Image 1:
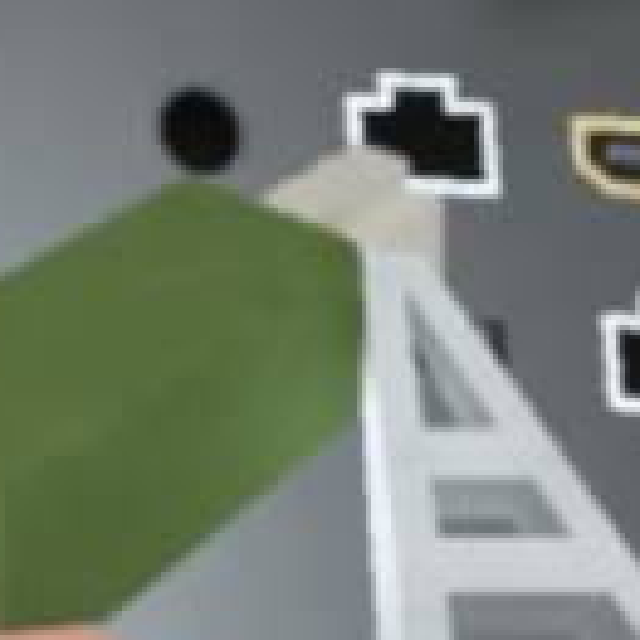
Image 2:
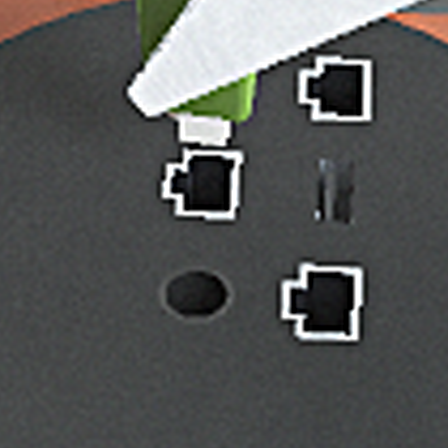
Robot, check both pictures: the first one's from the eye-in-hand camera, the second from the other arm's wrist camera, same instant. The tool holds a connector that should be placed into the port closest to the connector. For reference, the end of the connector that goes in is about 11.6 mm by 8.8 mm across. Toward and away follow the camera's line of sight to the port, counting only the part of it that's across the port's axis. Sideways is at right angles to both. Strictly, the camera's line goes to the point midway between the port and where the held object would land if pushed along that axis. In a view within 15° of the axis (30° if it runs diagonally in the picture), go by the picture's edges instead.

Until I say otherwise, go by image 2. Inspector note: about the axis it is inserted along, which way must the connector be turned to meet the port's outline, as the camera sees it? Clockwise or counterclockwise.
counterclockwise

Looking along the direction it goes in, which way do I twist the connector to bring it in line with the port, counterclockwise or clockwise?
Twist it 5° counterclockwise.

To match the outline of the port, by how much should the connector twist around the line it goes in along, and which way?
Anticlockwise, 5°.

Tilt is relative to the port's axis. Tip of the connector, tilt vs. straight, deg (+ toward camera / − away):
-22°

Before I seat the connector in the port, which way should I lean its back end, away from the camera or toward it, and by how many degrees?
Away from the camera, by 22 degrees.
